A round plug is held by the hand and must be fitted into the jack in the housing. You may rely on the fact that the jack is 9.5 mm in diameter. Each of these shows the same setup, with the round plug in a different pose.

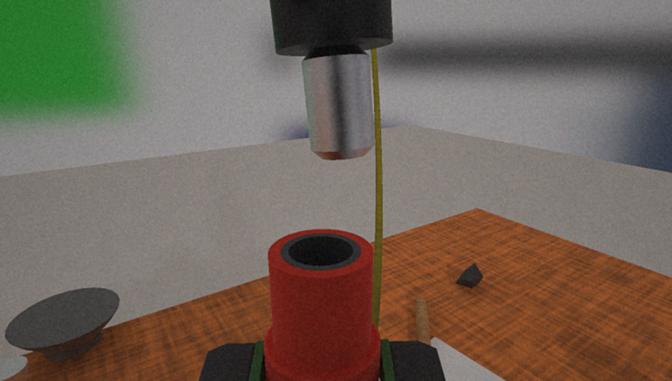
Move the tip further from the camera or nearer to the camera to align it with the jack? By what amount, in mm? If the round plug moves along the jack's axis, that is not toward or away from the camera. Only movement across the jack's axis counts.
Nearer, 1 mm
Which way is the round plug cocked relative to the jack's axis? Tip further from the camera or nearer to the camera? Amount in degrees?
Nearer, 4°
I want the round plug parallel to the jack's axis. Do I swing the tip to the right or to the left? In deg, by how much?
Left, 5°
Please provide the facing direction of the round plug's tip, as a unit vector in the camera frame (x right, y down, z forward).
[0.09, 0.97, 0.24]

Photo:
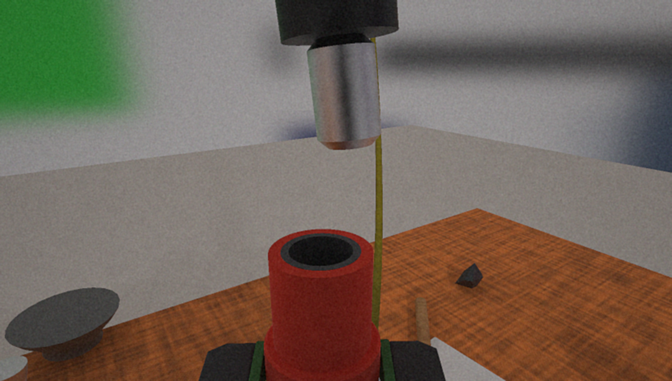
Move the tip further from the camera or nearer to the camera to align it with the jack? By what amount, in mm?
Nearer, 2 mm
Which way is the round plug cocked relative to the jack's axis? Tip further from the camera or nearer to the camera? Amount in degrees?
Nearer, 2°
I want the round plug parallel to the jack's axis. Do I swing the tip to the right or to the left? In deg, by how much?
Left, 6°
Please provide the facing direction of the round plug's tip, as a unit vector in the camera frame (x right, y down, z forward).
[0.11, 0.96, 0.27]

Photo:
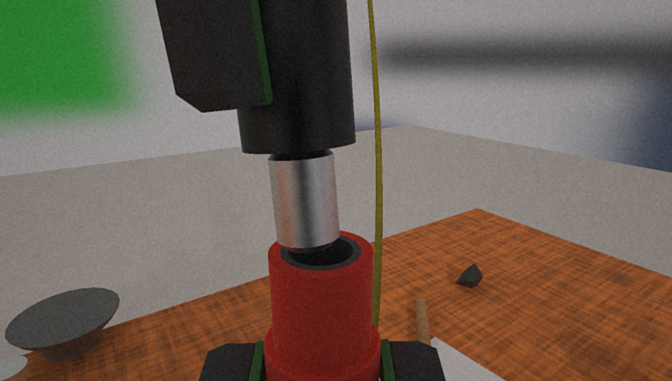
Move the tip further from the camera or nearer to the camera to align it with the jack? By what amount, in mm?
Further, 1 mm
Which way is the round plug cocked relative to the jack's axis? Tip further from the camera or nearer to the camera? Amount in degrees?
Nearer, 6°
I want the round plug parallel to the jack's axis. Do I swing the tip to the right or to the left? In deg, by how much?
Left, 4°
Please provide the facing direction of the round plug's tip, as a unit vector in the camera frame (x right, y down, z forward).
[0.08, 0.97, 0.22]

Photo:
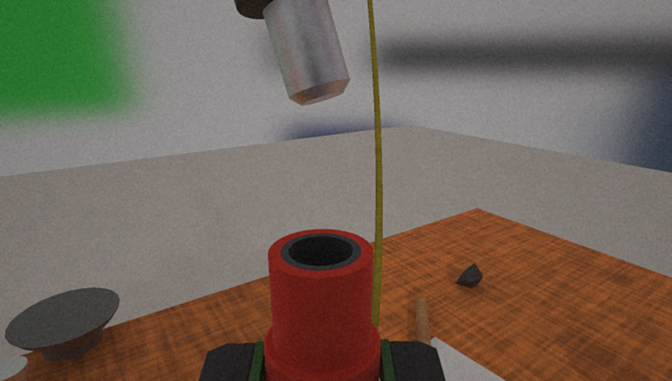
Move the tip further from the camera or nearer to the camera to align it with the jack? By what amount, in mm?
Nearer, 4 mm
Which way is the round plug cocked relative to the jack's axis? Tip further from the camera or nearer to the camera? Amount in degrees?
Nearer, 11°
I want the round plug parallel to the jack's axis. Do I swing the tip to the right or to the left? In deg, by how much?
Left, 16°
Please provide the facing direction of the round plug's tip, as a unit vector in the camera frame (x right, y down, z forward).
[0.28, 0.95, 0.13]

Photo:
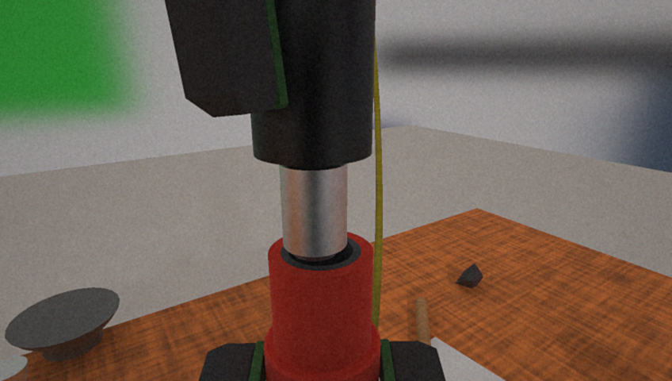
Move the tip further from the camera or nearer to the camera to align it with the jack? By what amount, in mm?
Further, 2 mm
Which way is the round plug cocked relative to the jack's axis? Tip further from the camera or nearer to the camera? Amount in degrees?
0°
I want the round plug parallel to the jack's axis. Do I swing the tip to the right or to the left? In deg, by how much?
0°
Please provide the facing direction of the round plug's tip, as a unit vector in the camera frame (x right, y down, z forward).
[0.00, 0.95, 0.31]

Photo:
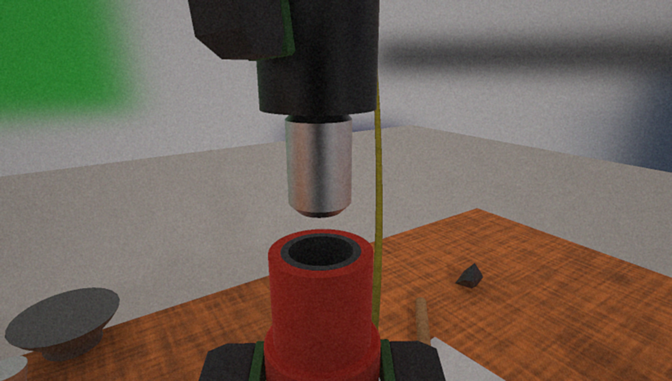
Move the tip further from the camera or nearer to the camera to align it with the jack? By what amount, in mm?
0 mm
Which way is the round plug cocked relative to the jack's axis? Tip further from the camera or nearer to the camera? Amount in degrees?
0°
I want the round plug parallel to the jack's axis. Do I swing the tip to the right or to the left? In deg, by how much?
0°
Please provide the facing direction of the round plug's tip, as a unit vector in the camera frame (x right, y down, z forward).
[0.00, 0.95, 0.31]

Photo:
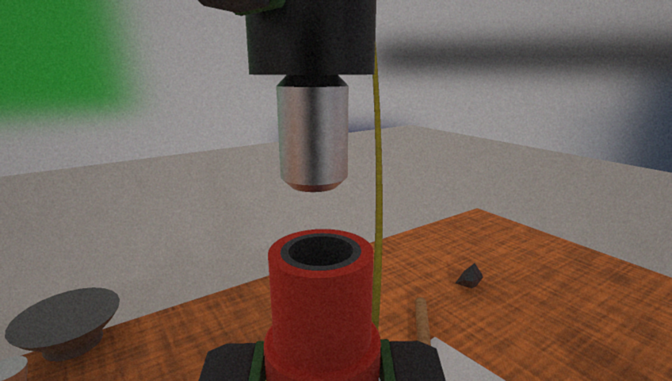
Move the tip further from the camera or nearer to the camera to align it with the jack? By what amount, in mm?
Further, 2 mm
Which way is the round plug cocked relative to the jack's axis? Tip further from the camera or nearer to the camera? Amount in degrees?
Nearer, 1°
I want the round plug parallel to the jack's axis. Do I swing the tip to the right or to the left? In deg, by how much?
0°
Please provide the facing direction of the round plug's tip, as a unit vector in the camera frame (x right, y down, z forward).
[0.00, 0.95, 0.30]

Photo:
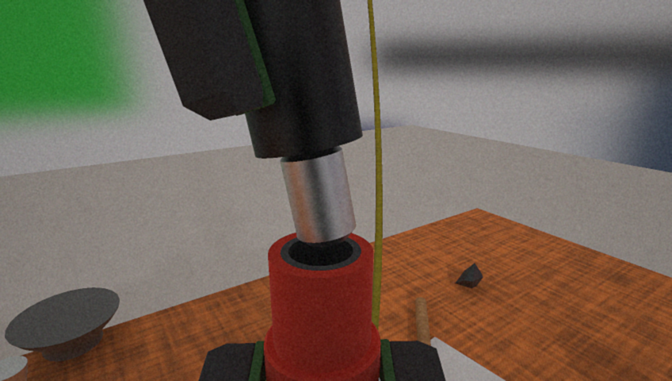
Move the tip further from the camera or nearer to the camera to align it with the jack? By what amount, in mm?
Nearer, 1 mm
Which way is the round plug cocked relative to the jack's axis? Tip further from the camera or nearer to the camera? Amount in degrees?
Nearer, 4°
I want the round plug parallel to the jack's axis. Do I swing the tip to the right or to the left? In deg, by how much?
Left, 10°
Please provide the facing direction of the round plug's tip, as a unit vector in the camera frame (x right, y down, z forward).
[0.18, 0.95, 0.25]
